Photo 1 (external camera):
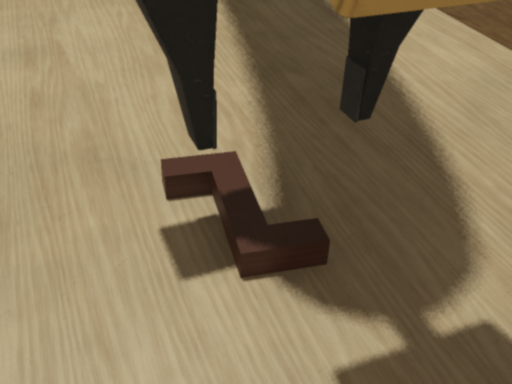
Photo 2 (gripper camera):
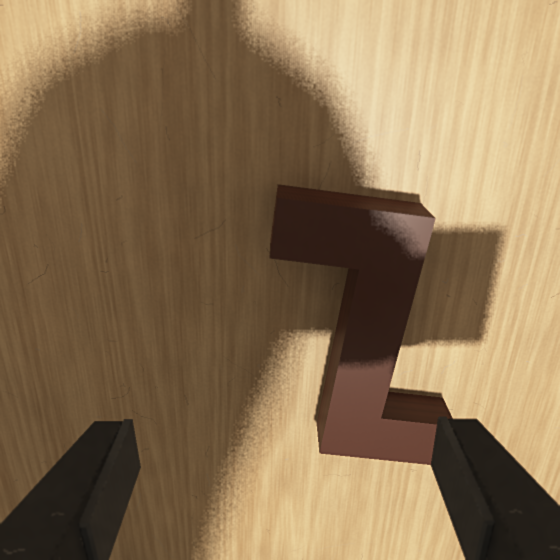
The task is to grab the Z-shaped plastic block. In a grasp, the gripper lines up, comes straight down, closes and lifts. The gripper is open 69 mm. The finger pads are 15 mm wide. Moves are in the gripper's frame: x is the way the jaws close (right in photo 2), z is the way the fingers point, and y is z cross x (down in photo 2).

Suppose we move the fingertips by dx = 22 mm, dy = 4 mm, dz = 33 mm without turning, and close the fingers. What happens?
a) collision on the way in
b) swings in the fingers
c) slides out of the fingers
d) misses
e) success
e
